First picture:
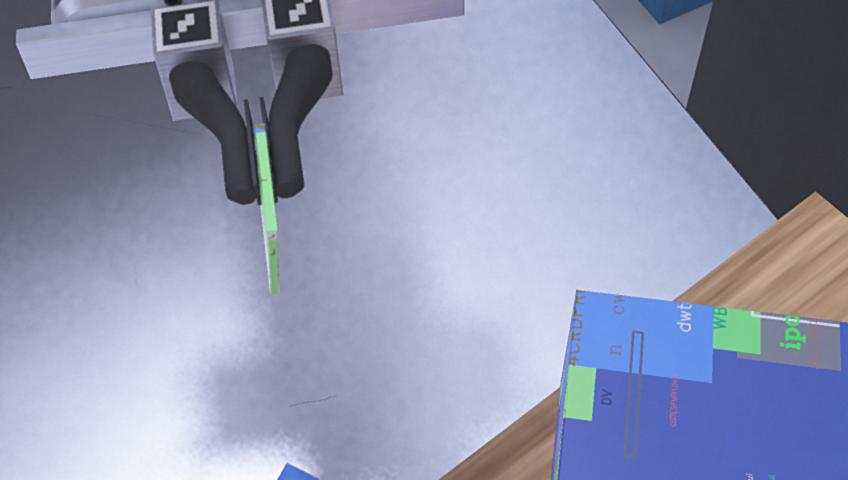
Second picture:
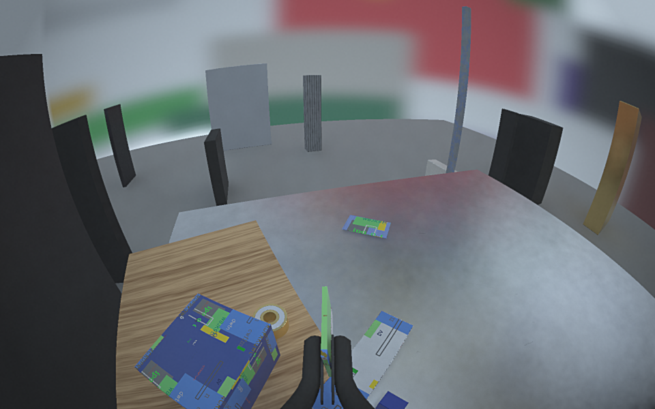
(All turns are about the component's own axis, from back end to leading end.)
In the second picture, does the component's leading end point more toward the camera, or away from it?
Away
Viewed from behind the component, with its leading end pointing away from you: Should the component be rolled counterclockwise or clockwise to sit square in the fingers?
Clockwise
